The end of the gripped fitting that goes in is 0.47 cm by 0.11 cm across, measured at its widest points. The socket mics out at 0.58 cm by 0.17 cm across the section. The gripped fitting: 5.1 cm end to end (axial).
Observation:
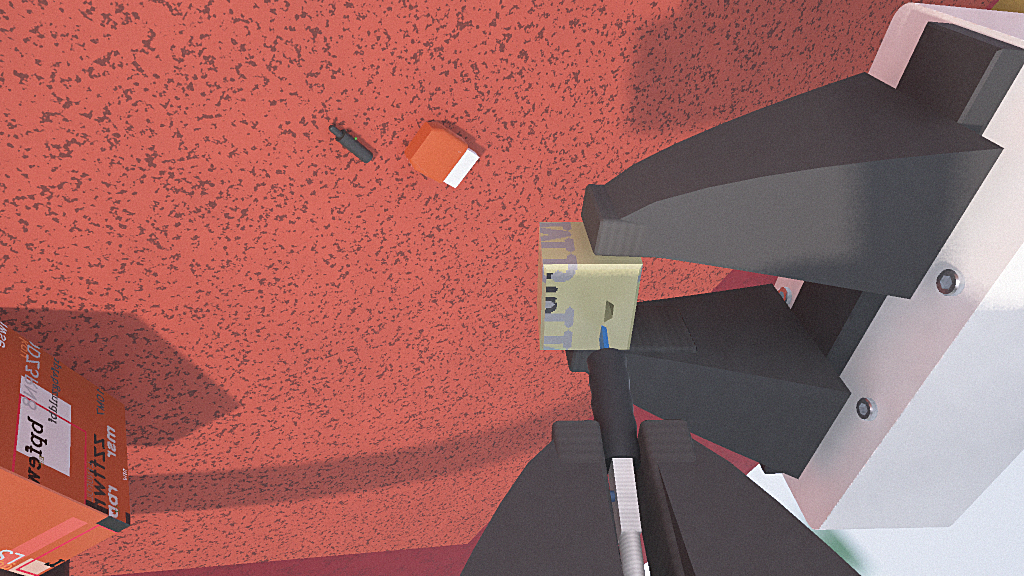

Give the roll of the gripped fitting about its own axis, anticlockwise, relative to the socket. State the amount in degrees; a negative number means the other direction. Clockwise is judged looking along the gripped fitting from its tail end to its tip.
0

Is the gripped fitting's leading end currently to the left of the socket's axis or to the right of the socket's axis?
left

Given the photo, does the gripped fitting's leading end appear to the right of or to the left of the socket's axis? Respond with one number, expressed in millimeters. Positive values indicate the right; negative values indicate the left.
-2.1

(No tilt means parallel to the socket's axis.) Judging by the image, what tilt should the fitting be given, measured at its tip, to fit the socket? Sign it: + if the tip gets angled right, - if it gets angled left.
-3°

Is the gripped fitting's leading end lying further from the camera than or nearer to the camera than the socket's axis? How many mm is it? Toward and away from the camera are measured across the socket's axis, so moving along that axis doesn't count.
further, 3.6 mm

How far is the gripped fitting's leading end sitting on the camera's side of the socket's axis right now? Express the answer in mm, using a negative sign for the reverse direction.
-3.6

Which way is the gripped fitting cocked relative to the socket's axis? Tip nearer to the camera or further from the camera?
nearer

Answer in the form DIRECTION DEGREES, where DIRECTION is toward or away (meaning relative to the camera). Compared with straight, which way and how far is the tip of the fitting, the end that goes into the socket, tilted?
toward 11

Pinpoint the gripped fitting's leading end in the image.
[602, 331]

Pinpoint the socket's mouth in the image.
[609, 311]

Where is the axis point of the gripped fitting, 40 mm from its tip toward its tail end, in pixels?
[628, 531]

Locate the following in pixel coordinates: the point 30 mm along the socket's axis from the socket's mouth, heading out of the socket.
[634, 428]

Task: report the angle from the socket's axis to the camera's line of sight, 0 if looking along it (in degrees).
40°

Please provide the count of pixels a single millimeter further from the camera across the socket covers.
3.8

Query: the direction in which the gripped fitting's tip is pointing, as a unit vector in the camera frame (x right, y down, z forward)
[0.00, -0.75, 0.67]

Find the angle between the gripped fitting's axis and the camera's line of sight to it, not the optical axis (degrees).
53°

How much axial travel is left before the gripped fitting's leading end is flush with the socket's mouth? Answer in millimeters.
1.6 mm

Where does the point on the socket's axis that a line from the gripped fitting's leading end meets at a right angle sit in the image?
[610, 316]

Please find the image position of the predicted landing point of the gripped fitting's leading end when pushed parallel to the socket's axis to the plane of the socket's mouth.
[601, 326]

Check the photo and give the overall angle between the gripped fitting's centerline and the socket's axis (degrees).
11°
